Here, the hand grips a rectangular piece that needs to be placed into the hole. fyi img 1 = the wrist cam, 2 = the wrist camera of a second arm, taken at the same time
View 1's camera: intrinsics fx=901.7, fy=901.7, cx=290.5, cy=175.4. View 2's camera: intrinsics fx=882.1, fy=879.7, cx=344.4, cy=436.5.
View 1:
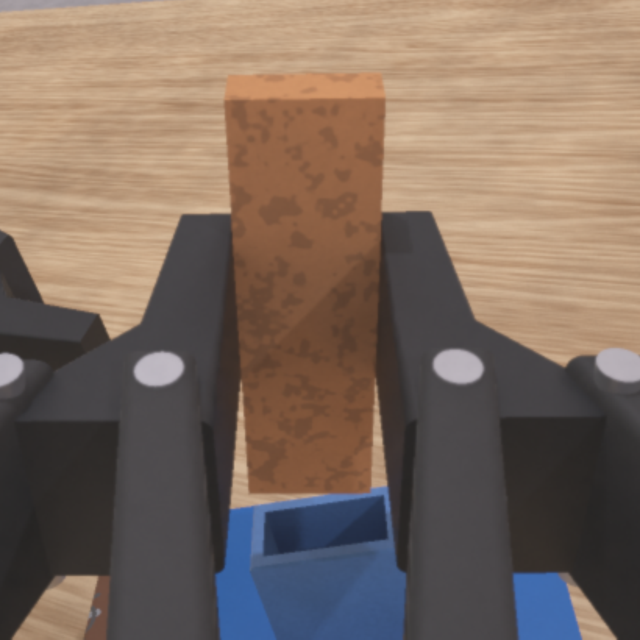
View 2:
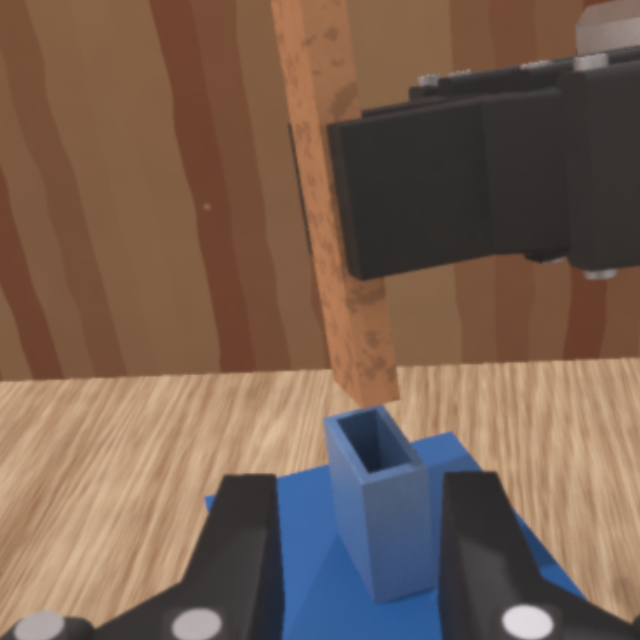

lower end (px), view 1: (309, 475)
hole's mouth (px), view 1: (324, 525)
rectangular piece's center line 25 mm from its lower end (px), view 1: (307, 346)
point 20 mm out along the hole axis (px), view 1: (295, 433)
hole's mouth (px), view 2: (372, 439)
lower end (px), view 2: (365, 389)
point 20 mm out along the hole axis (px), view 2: (363, 342)
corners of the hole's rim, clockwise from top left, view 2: (335, 419), (375, 409), (412, 462), (368, 474)
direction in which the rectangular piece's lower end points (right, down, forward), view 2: [0.15, 0.91, 0.38]
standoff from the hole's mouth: 10.8 mm
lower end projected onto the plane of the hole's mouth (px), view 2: (370, 440)
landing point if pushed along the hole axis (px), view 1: (324, 523)
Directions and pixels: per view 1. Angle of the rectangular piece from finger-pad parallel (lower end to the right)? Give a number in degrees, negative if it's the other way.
0.0
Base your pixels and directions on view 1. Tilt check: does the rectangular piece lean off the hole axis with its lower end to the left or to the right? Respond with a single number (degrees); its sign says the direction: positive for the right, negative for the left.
-11.4
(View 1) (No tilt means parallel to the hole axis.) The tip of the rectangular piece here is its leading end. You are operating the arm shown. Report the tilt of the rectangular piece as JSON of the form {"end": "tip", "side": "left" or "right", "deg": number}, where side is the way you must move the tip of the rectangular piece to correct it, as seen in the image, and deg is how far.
{"end": "tip", "side": "right", "deg": 11.4}
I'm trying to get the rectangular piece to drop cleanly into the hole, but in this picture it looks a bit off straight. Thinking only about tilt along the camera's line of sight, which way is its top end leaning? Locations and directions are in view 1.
Toward the camera
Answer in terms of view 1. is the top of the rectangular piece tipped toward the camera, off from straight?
yes
